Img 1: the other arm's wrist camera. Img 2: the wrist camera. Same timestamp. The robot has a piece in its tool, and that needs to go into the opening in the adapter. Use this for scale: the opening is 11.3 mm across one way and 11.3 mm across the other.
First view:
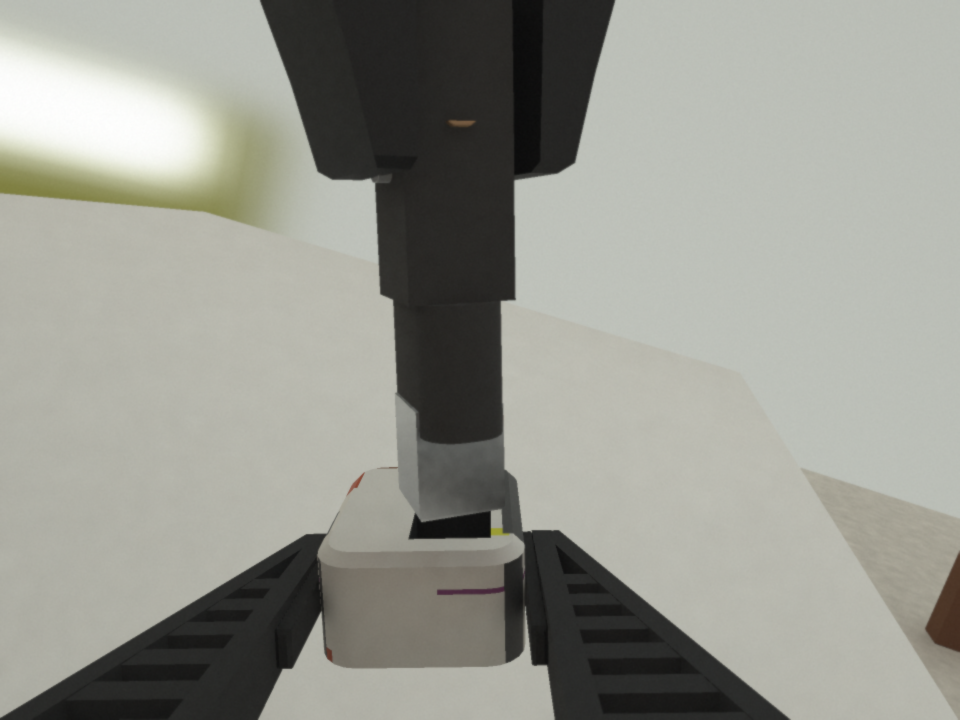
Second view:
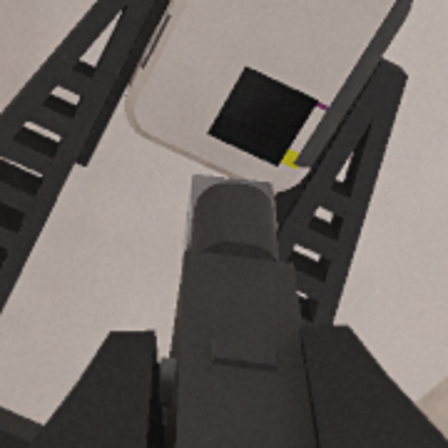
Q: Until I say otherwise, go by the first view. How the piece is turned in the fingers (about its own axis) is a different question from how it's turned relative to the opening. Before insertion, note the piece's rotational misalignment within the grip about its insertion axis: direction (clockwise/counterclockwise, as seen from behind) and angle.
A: Clockwise, 10°
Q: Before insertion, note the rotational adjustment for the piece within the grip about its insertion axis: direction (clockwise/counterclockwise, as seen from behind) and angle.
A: Counterclockwise, 10°
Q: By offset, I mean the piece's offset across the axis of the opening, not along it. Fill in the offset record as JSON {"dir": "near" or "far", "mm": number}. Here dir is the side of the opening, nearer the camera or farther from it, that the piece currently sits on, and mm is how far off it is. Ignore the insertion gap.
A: {"dir": "near", "mm": 11.6}
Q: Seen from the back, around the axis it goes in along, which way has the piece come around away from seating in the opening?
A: Counterclockwise
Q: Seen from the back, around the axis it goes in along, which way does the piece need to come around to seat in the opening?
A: Clockwise
